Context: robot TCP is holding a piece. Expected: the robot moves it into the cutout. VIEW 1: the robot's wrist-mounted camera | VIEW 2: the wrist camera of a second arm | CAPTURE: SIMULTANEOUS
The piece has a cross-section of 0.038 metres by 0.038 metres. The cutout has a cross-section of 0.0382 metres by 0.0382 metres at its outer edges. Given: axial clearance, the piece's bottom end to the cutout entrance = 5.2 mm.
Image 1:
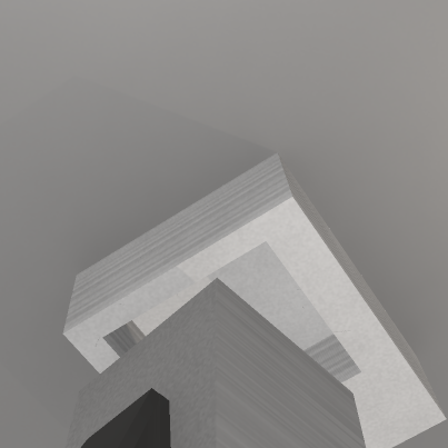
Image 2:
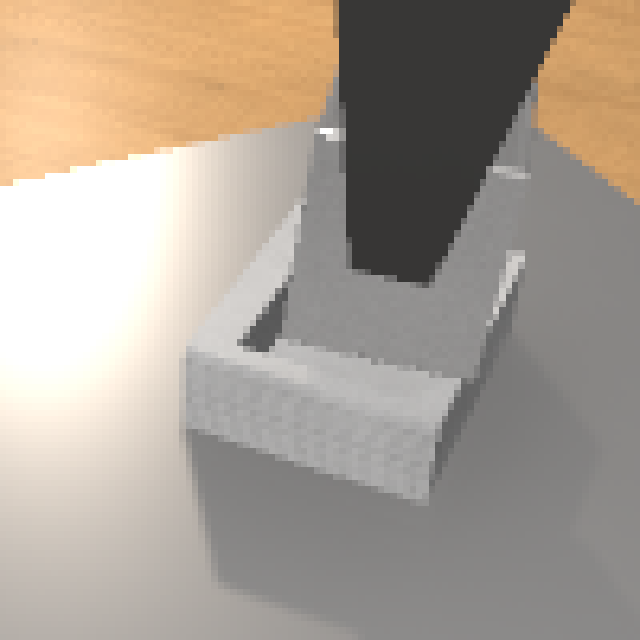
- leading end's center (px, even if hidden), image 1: (216, 388)
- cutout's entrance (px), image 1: (235, 355)
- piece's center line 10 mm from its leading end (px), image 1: (215, 429)
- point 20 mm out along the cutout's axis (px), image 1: (244, 432)
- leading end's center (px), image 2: (389, 306)
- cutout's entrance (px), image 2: (360, 321)
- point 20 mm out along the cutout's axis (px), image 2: (370, 239)
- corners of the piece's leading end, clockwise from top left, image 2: (316, 238), (483, 275), (468, 381), (285, 340)
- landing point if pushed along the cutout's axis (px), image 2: (386, 327)
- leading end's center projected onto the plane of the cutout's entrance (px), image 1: (214, 369)
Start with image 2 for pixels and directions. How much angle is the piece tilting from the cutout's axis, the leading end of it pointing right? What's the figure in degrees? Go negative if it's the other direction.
-3
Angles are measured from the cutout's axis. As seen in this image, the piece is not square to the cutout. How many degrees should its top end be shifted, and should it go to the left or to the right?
3 degrees, to the left
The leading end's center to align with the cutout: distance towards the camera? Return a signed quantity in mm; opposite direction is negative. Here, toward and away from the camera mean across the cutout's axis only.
-1
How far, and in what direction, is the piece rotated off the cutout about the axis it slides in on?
12 degrees counterclockwise
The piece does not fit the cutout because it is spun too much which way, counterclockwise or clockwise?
counterclockwise
